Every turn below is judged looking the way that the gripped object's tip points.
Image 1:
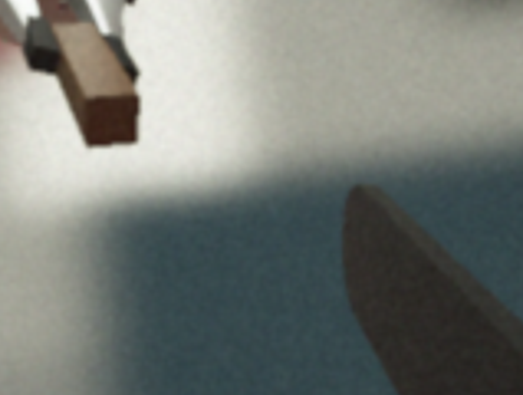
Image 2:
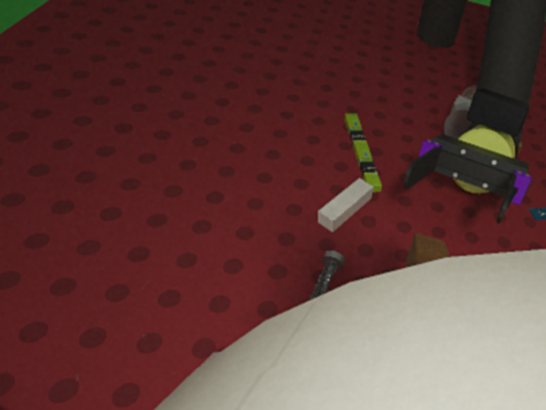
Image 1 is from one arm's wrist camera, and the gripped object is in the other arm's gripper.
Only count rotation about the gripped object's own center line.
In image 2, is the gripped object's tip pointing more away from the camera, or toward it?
Away
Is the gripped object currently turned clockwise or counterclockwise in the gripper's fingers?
Clockwise
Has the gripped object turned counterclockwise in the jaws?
No
